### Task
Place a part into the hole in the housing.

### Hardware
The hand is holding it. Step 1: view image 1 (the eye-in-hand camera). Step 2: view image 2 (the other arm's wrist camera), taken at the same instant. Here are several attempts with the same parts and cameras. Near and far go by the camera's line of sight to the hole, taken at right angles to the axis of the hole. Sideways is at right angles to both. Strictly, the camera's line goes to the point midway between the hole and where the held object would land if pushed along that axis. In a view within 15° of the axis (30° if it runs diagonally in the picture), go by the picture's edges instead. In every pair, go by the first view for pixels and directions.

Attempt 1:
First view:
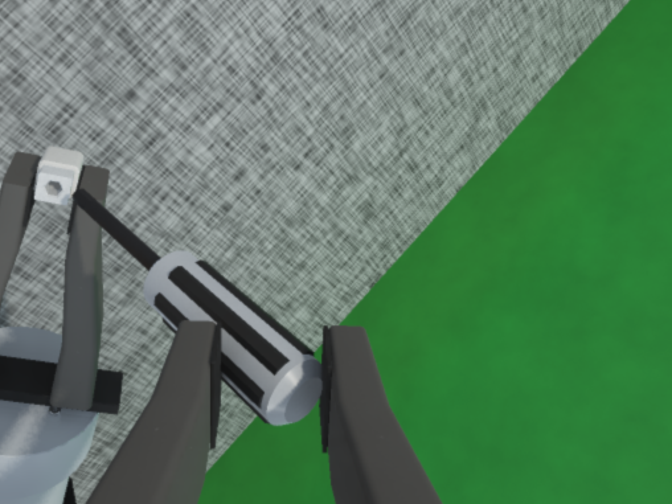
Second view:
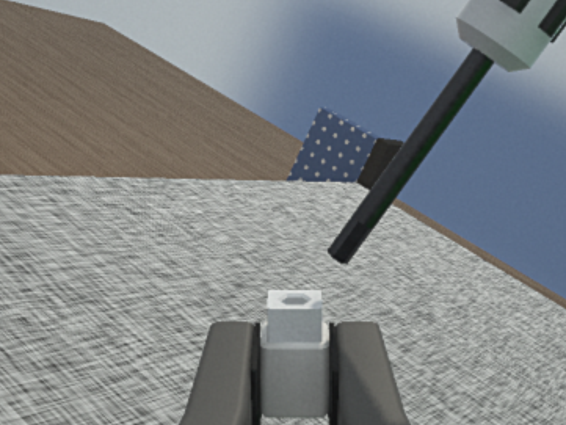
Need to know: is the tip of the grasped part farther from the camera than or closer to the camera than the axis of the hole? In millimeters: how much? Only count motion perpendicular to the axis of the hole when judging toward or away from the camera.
4.2 mm closer
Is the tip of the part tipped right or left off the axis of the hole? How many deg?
34 degrees left

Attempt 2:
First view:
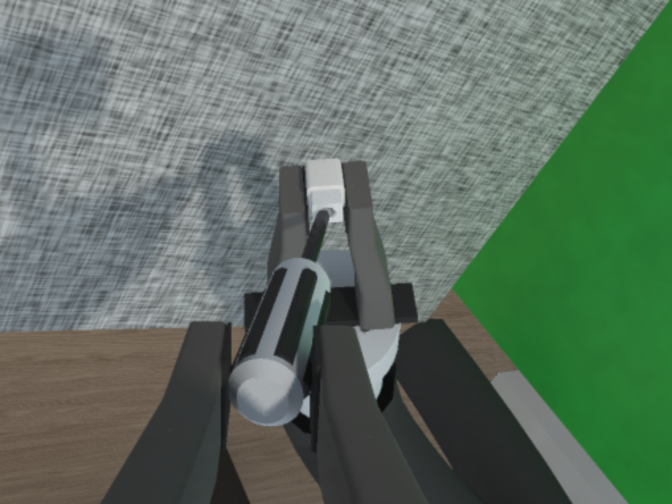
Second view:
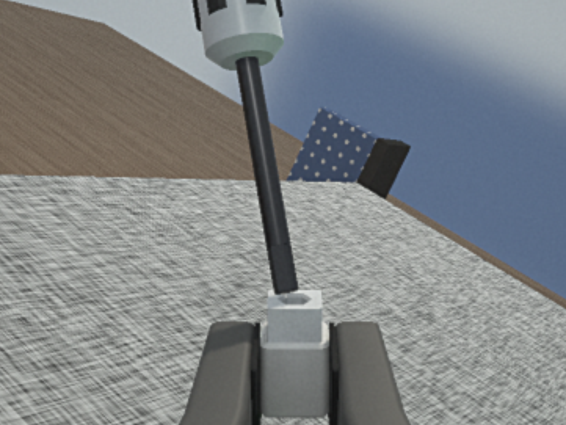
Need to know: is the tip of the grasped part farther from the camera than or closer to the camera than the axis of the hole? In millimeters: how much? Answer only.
0.5 mm closer
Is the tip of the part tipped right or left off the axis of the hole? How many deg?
9 degrees right
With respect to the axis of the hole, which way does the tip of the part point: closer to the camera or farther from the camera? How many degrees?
26 degrees farther

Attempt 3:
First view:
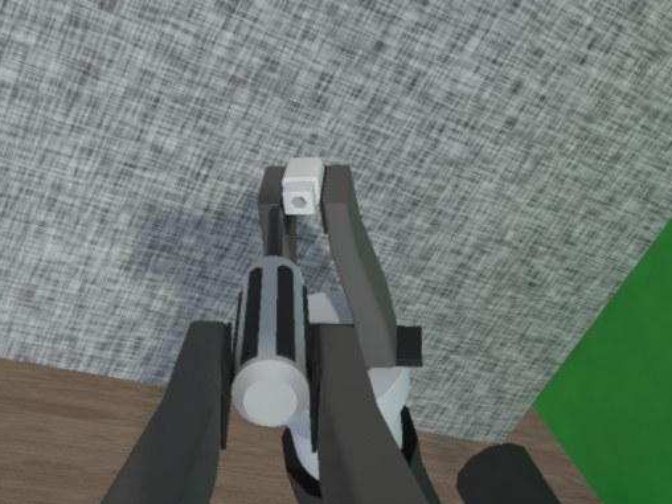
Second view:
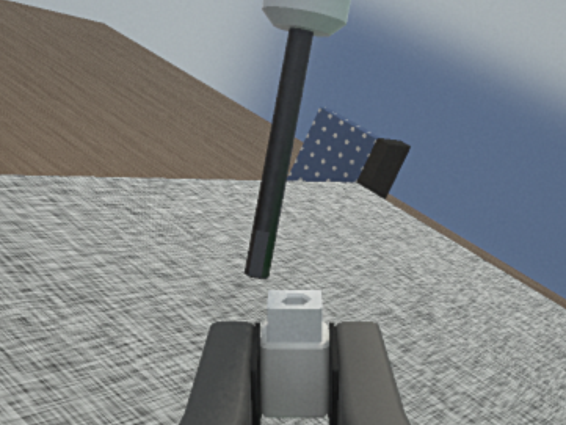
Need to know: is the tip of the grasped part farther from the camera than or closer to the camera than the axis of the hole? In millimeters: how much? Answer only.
3.0 mm farther
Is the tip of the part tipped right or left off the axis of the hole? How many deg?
6 degrees left
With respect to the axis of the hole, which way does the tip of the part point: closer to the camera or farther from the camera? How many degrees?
14 degrees farther

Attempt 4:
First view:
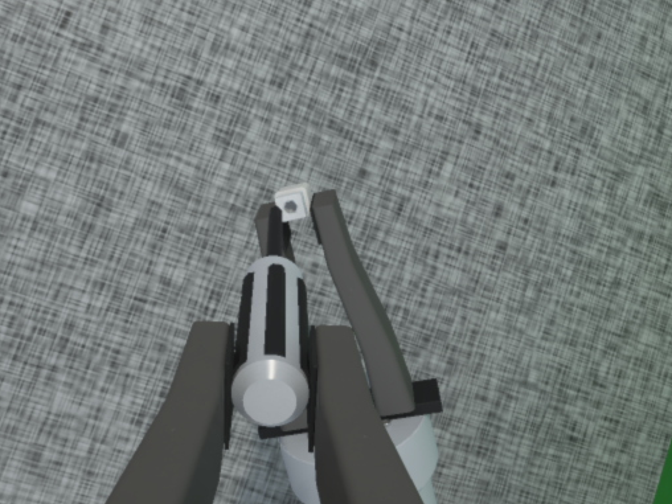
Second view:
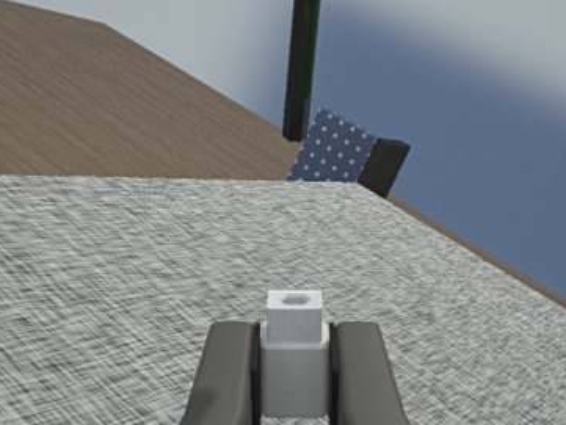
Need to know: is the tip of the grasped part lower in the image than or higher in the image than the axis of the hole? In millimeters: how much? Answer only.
4.4 mm higher
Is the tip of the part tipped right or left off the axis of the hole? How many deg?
8 degrees left
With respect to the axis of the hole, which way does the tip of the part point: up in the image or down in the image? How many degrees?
13 degrees up

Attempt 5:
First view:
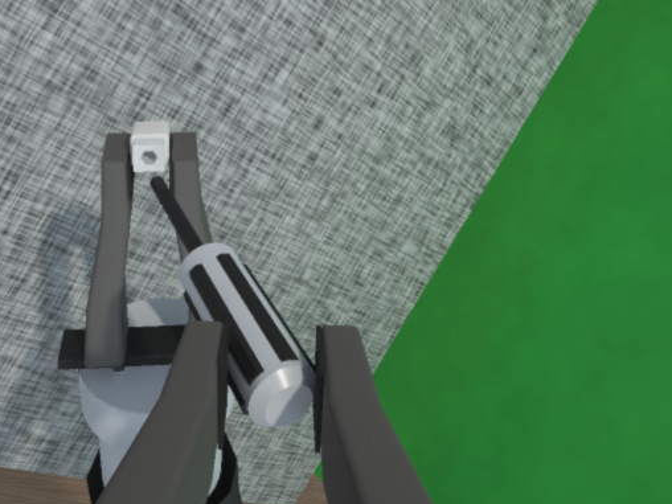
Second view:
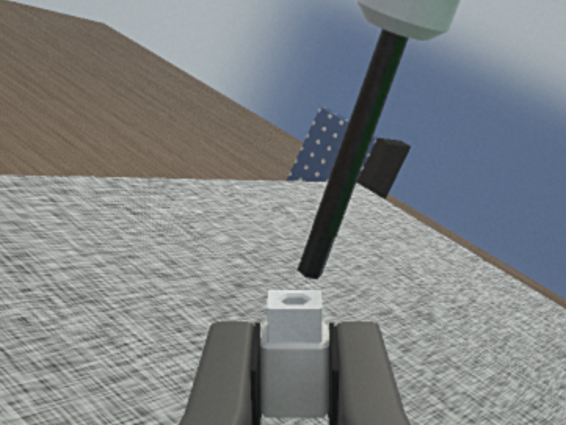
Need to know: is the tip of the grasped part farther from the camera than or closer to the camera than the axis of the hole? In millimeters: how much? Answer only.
5.6 mm farther
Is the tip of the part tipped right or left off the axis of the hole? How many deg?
19 degrees left
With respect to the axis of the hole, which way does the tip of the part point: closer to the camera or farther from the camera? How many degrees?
4 degrees closer

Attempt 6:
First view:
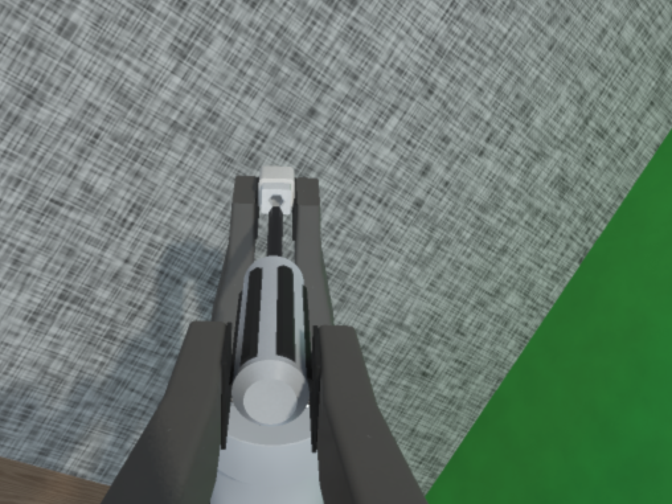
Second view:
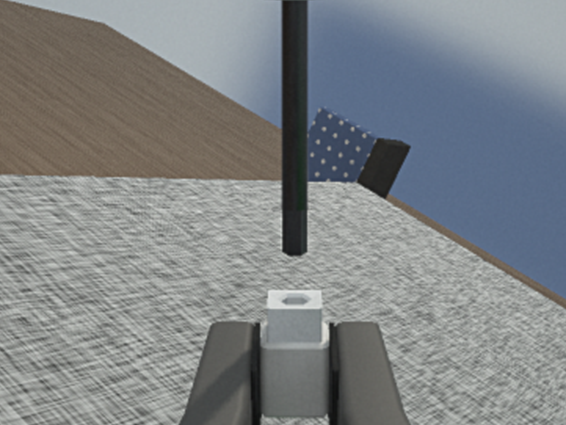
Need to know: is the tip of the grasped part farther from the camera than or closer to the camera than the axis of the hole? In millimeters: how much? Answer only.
0.0 mm
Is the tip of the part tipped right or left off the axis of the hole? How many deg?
0 degrees
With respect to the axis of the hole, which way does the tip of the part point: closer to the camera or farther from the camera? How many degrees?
0 degrees
